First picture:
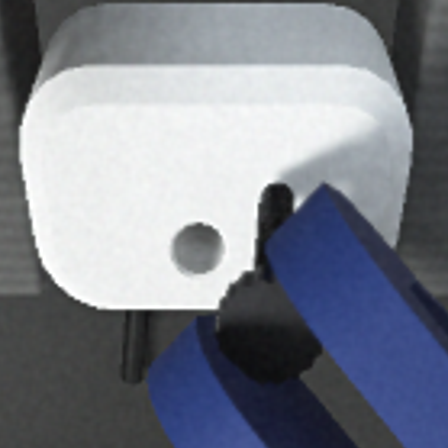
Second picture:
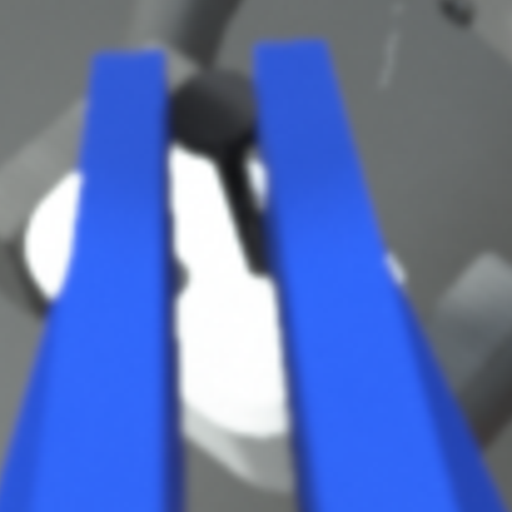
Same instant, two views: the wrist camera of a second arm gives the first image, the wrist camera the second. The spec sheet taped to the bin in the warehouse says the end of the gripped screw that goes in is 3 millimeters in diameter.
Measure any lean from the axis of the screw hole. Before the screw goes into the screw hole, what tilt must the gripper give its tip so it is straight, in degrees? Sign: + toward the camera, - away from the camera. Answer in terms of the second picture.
-5°
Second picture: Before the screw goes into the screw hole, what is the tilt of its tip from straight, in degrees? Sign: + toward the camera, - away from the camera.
+5°
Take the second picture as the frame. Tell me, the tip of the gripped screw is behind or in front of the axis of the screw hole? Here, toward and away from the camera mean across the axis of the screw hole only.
In front
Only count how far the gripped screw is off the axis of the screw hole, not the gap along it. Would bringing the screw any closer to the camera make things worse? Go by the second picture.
Yes
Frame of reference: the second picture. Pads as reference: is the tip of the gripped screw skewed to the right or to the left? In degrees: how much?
8 degrees right
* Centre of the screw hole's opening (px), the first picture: [199, 251]
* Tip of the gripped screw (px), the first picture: [276, 200]
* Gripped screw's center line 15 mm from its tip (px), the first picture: [272, 288]
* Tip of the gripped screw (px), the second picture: [261, 266]
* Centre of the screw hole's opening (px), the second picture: [166, 276]
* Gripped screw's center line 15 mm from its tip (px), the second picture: [228, 158]
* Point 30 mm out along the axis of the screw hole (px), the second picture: [79, 78]
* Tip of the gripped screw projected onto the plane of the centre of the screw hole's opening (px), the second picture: [264, 275]
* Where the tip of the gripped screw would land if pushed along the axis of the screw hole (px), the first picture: [276, 191]
